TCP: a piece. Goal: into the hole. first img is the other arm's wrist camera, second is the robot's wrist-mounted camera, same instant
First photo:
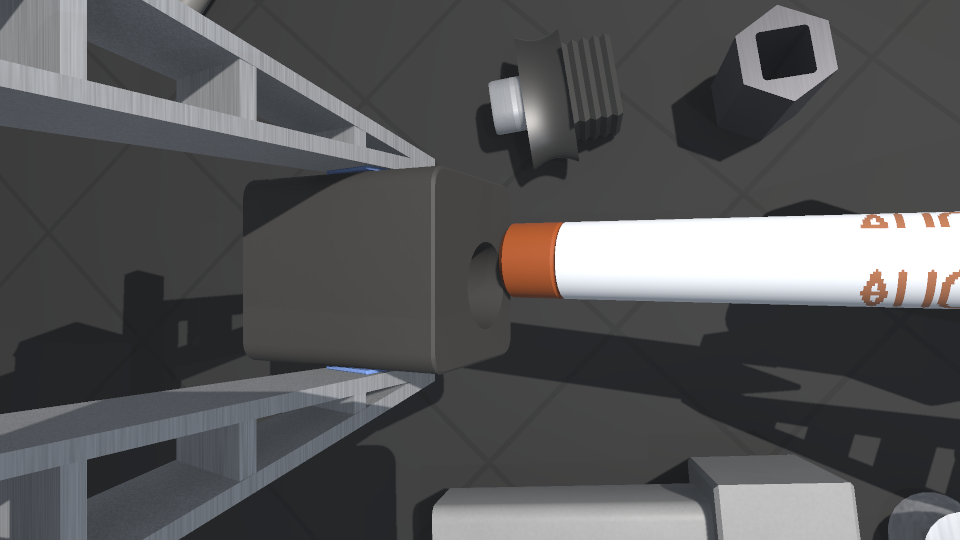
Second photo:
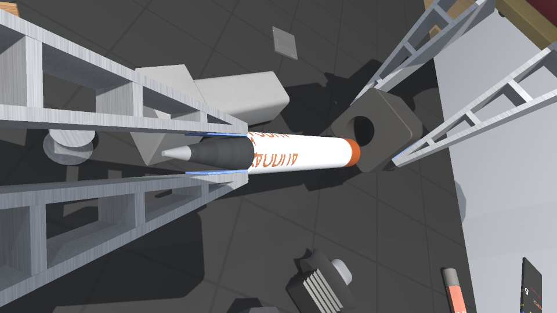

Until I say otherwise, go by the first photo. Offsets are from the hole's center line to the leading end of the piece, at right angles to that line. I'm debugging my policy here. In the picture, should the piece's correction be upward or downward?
Downward
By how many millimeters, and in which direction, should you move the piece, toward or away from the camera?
12 mm toward the camera
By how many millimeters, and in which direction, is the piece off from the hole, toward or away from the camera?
12 mm away from the camera
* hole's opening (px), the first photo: (486, 285)
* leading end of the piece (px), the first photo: (511, 260)
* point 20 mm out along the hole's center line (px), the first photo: (593, 286)
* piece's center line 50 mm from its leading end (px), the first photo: (789, 260)
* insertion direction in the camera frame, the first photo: [-0.91, 0.00, 0.42]
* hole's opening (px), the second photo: (359, 131)
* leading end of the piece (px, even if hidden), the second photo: (347, 152)
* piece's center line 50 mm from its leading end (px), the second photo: (295, 152)
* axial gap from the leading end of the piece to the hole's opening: 0 mm
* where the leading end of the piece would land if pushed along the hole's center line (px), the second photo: (347, 152)
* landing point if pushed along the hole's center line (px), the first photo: (510, 260)
